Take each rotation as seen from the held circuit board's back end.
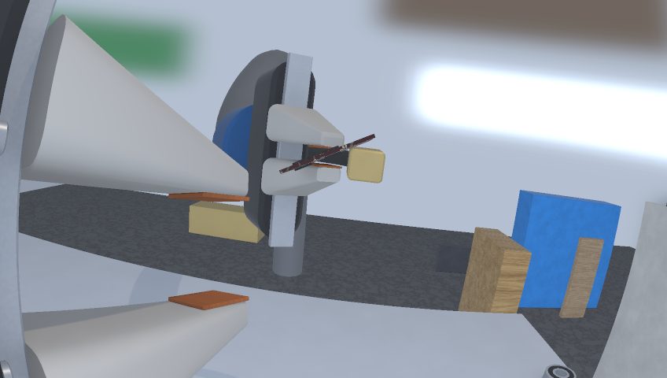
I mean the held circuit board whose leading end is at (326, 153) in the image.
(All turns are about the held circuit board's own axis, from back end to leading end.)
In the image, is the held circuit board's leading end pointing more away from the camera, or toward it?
Toward
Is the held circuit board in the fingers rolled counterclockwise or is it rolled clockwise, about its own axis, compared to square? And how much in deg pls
Clockwise, 27 degrees
